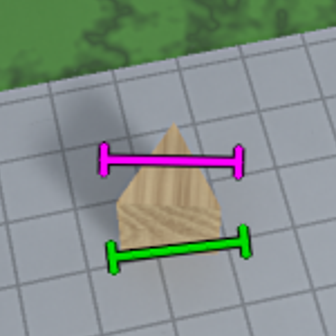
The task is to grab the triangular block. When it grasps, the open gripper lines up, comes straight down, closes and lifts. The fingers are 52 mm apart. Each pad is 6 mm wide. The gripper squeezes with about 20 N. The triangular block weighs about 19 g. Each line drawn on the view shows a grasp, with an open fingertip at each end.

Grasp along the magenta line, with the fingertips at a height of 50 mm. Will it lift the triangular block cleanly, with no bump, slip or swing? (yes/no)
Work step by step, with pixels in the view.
Open fingertips: [103, 159] and [238, 162]
Way in: clear.
Between the pads: nothing. They close 7 mm short of it.
Answer: no
